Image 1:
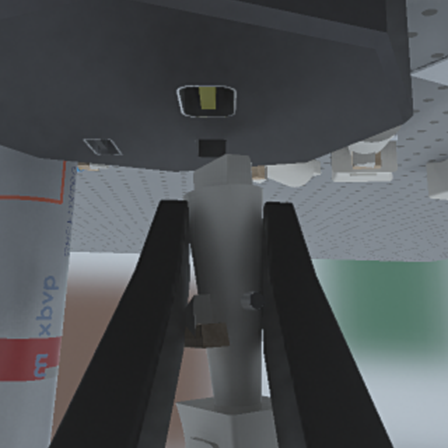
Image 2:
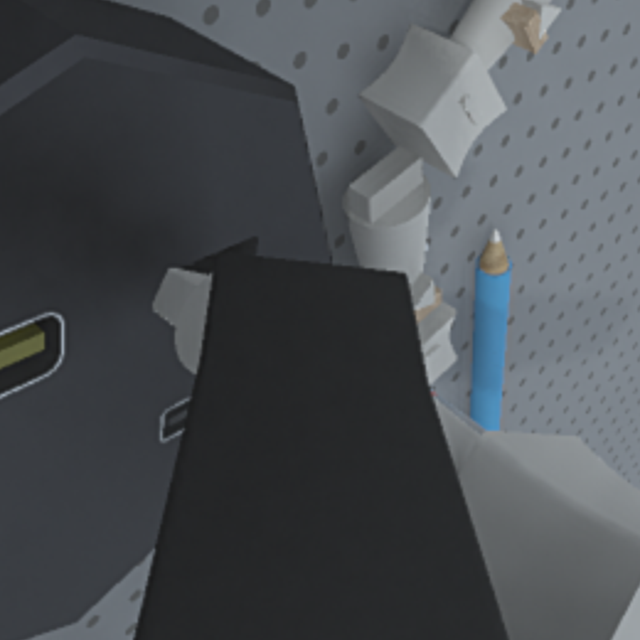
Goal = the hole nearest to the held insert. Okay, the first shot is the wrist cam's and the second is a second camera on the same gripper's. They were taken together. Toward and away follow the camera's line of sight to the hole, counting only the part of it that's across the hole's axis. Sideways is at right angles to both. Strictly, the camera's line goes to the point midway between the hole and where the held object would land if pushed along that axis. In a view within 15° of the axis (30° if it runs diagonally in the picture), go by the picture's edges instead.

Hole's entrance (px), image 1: (211, 148)
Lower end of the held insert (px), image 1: (220, 164)
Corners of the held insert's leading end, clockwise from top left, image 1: (193, 171), (226, 153), (249, 155), (215, 173)
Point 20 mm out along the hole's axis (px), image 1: (209, 244)
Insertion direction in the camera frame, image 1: [0.03, -0.97, 0.25]
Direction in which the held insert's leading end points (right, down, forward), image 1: [-0.06, -0.96, 0.28]
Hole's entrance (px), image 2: (212, 273)
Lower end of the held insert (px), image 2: (200, 295)
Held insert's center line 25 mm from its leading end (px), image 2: (349, 401)
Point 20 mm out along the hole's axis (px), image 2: (323, 358)
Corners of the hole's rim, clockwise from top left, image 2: (166, 273), (259, 234), (254, 273), (163, 313)
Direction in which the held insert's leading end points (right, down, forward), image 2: [-0.65, -0.37, 0.66]
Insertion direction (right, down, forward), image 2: [-0.67, -0.44, 0.60]
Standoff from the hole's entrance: 4.6 mm
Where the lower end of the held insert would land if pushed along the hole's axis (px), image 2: (176, 276)
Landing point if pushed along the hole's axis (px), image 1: (220, 141)
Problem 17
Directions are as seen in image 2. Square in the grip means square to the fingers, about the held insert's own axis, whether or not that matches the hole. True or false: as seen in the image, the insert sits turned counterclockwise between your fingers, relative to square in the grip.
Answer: False
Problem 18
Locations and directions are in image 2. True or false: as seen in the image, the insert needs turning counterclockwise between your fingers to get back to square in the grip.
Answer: True
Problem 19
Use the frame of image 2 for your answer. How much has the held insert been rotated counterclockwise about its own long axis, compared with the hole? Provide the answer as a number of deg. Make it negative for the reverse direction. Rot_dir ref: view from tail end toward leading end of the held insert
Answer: -30
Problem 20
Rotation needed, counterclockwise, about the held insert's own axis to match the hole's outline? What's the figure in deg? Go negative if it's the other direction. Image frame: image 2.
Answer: 30
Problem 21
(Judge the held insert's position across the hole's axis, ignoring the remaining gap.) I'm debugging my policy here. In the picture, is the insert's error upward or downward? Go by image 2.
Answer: Downward
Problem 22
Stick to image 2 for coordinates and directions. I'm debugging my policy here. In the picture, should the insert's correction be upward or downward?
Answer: Upward
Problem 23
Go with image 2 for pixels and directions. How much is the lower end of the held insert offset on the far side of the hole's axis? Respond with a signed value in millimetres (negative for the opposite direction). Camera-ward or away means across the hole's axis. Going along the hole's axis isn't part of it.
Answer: -5.5
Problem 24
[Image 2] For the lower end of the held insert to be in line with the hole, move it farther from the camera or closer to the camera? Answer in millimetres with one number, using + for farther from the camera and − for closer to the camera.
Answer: 5.5
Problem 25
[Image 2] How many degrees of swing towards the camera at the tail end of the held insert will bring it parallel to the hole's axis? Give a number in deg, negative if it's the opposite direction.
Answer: -5
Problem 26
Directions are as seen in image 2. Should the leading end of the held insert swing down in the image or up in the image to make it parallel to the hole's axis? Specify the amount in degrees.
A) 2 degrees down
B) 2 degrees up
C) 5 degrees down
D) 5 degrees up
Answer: B
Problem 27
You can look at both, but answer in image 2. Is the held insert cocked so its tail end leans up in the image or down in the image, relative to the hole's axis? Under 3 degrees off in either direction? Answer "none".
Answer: none
